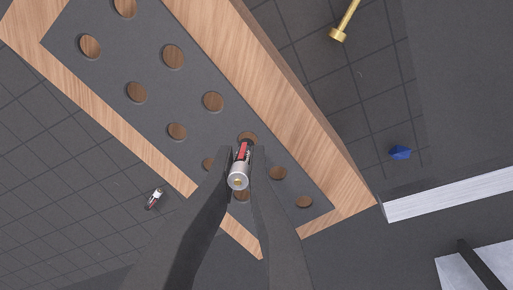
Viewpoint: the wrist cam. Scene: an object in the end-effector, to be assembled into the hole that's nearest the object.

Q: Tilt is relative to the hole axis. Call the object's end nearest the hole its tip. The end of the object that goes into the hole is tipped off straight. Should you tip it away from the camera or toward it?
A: toward
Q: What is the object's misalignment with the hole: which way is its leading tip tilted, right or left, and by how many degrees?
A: Right, 2 degrees
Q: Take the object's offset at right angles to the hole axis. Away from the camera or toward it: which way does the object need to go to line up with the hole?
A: away
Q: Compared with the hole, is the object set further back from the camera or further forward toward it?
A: Further forward
